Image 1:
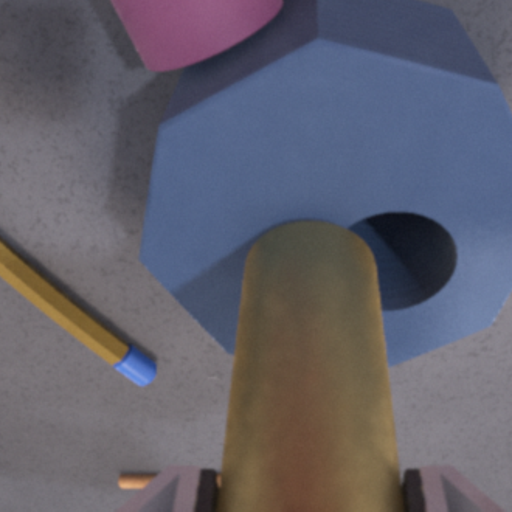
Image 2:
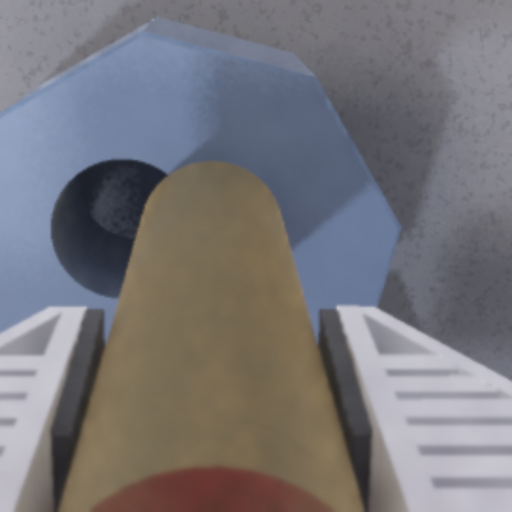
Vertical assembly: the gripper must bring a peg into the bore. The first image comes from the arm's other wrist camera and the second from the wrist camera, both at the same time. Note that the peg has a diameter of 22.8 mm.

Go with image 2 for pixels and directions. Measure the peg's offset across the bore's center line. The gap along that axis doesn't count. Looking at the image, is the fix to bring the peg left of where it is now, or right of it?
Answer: The fix is to bring it left.
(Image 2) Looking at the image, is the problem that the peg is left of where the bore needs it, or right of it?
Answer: It's right of it.
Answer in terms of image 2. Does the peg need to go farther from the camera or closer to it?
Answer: Farther from the camera, by 2.7 mm.
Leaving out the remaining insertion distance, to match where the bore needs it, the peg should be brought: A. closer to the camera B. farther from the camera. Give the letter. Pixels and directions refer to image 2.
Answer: B
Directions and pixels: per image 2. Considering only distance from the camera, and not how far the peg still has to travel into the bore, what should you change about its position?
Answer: Move it farther from the camera
